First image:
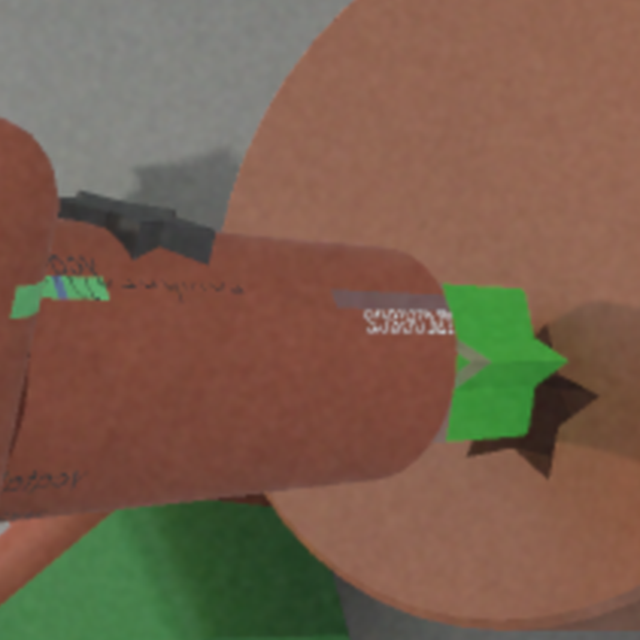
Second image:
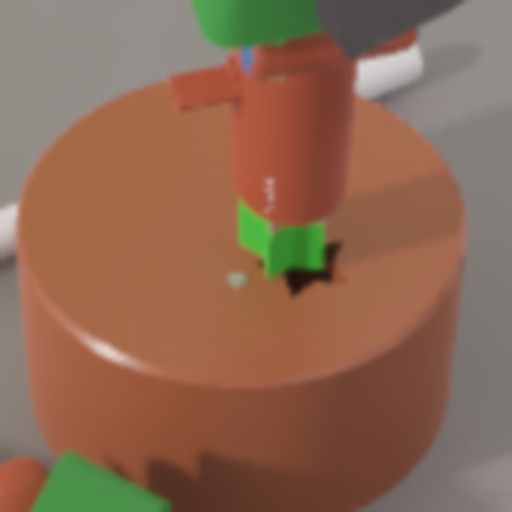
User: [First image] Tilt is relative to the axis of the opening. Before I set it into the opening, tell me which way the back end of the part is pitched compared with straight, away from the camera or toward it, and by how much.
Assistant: Away from the camera by 3.0°
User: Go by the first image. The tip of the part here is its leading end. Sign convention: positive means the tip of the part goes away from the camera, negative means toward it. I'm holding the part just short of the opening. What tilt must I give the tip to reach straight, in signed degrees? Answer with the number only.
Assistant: 3.0
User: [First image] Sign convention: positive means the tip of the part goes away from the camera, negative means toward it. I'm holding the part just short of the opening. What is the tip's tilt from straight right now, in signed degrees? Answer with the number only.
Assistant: -3.0
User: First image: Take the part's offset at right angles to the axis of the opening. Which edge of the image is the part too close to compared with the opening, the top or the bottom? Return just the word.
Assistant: top
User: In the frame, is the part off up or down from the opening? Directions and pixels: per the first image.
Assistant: up
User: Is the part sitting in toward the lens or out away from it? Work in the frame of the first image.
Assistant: out
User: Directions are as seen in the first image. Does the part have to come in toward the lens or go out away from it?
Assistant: in
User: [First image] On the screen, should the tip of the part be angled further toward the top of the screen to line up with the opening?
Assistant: No
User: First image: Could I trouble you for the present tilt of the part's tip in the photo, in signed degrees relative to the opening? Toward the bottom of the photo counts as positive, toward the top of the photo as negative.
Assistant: -10.4°
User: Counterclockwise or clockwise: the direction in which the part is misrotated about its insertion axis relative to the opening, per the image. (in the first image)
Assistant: clockwise
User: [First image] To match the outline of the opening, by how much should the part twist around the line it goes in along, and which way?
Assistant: Anticlockwise, 5.0°.
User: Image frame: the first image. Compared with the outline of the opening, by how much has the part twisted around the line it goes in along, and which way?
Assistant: Clockwise, 5.0°.
